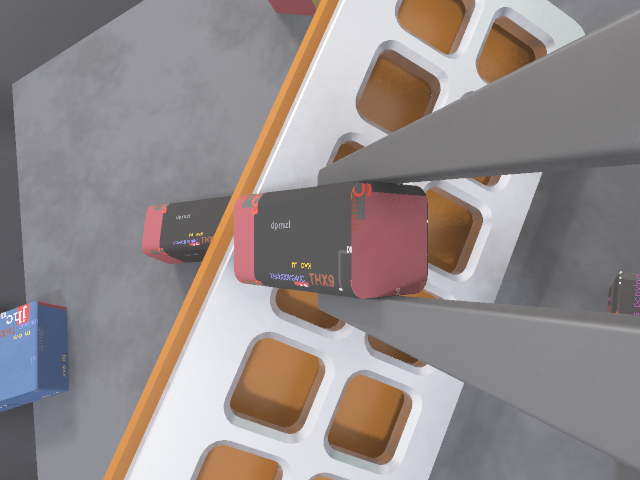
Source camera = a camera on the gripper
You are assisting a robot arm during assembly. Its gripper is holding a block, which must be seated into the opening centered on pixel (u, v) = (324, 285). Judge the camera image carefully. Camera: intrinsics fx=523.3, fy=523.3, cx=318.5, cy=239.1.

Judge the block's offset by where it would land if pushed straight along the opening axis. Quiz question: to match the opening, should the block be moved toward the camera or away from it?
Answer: Away from it
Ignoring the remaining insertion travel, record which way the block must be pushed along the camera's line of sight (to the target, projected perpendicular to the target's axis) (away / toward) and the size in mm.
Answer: Away, 19.0 mm
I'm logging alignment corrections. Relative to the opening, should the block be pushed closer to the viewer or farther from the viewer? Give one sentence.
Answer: It should be pushed farther from the viewer.
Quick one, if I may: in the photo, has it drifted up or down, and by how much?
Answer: Up, 9.5 mm
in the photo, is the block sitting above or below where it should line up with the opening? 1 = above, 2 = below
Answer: 1
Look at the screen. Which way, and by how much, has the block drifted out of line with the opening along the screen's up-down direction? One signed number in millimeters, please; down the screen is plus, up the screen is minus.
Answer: -9.5 mm
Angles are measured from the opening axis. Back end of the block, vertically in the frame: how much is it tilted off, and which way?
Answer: 3°, up
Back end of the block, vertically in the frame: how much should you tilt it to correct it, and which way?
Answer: 3°, down
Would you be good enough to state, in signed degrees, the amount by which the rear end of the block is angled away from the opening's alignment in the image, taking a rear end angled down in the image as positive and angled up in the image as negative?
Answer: -3°
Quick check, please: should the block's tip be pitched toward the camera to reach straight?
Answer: No
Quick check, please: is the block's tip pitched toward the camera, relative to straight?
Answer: Yes
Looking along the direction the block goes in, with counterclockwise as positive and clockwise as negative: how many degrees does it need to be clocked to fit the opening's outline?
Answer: -24°
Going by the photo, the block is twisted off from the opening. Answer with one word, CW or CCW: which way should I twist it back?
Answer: CW
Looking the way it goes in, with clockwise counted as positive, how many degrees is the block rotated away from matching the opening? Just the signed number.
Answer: -24
